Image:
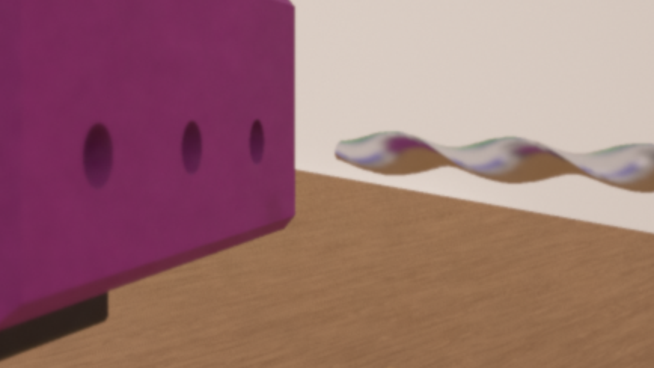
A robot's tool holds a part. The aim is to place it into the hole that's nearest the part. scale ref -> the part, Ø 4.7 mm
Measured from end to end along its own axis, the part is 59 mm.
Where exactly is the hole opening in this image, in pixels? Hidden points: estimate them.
[257, 142]
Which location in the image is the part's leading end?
[340, 150]
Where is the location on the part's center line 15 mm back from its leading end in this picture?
[487, 158]
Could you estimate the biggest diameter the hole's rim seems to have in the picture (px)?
46 px
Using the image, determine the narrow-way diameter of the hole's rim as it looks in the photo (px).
15 px
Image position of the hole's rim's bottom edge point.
[256, 165]
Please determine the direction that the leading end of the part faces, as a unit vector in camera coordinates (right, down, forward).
[-0.89, -0.04, 0.45]
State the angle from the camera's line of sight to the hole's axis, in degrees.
72°
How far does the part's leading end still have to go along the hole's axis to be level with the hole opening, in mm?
9 mm
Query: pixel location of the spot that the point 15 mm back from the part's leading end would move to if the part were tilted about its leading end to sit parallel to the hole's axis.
[488, 152]
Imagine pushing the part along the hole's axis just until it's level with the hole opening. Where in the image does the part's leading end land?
[259, 149]
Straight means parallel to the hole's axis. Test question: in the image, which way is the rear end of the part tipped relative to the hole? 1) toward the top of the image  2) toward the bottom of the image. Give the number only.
2
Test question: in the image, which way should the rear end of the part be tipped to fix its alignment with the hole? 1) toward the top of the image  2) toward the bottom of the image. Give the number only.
1
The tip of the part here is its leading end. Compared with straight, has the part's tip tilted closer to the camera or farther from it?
Farther from the camera.
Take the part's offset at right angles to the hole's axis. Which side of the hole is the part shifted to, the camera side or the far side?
The far side, 1 mm.
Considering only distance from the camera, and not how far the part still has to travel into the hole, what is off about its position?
It is too far from the camera
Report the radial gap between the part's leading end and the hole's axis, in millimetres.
1 mm
